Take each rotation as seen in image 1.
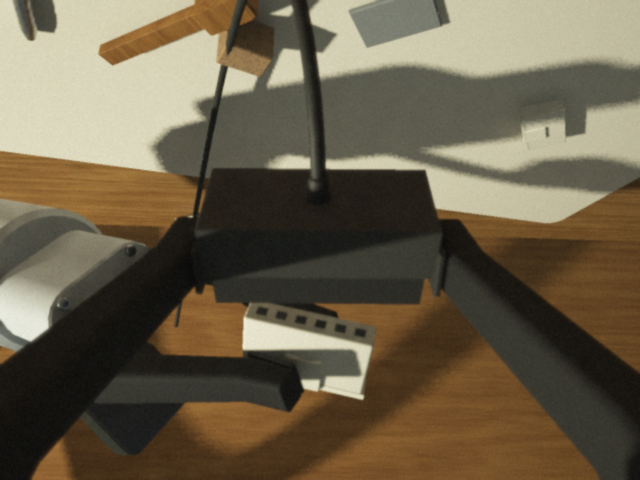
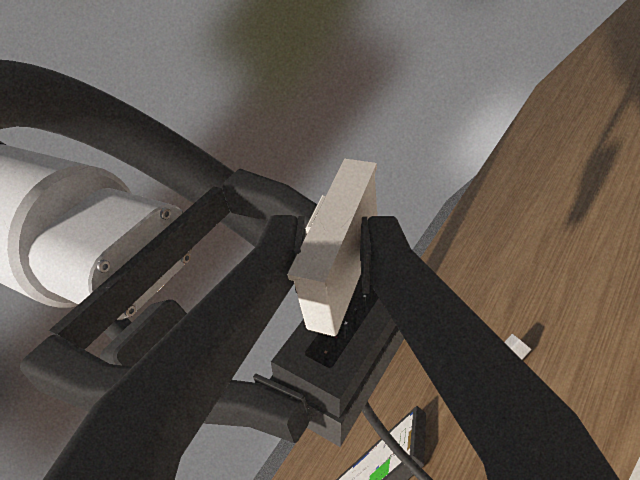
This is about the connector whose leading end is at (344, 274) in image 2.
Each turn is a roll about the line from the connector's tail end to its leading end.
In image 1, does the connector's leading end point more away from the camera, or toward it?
toward
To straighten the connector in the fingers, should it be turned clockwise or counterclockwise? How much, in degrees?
19.0 degrees clockwise
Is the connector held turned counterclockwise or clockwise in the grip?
counterclockwise
